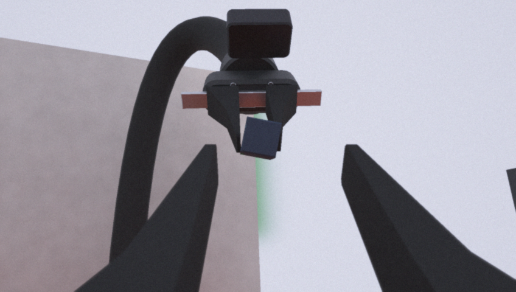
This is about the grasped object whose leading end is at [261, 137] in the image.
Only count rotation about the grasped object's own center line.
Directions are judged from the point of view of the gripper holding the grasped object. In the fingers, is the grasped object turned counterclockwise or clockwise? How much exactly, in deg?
12° counterclockwise
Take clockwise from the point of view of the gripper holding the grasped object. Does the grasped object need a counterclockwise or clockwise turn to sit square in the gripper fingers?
Clockwise
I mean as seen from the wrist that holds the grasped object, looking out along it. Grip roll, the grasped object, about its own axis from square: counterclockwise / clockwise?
Counterclockwise
